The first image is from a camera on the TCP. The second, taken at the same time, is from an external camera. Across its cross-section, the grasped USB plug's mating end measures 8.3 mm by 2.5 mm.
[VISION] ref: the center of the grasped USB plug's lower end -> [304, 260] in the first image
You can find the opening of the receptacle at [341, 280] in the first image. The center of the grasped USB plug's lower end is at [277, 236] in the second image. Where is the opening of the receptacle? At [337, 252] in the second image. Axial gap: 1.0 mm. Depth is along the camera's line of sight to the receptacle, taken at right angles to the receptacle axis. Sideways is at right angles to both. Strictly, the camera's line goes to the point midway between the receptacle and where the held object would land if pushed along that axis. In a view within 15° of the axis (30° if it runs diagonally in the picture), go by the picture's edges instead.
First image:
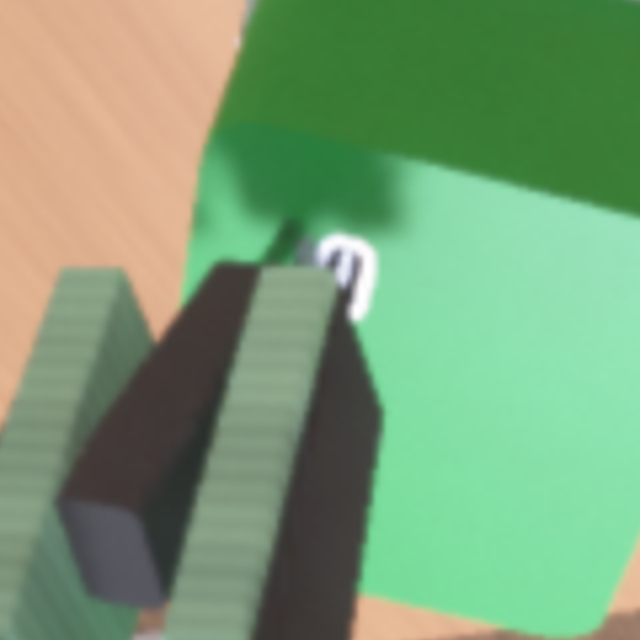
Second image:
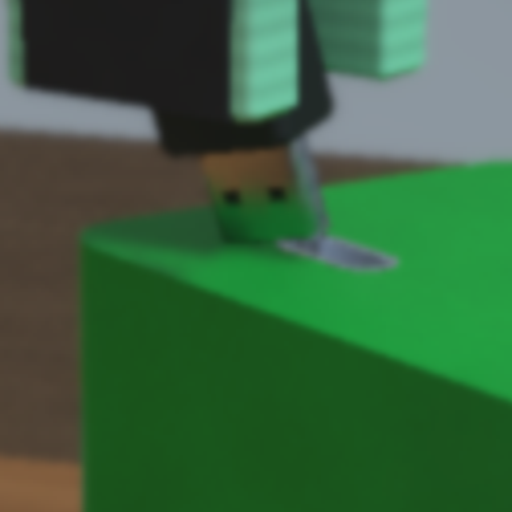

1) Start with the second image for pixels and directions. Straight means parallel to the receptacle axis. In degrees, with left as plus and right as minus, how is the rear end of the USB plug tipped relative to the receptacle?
+14.8°

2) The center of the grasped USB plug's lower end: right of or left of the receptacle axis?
Left

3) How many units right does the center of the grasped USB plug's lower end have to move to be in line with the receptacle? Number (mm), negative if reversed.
4.0

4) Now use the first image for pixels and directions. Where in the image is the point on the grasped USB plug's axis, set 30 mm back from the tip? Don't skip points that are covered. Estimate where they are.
[134, 516]

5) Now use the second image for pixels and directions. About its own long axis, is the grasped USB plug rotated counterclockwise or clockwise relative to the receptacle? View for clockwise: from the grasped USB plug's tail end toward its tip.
Counterclockwise

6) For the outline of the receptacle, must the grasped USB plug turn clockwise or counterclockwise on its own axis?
Clockwise

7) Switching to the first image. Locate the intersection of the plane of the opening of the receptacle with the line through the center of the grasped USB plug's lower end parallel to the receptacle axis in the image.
[307, 251]

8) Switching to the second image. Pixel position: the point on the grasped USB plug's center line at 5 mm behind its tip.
[258, 165]

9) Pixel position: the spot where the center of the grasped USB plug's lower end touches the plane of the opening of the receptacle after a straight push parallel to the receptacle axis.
[276, 251]

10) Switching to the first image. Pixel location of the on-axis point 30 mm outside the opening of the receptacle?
[263, 598]

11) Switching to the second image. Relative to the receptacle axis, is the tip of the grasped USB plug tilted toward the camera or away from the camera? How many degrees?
Away, 1.6°

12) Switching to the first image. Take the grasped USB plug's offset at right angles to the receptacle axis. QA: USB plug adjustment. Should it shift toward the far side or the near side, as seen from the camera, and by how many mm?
Far side, 2.4 mm
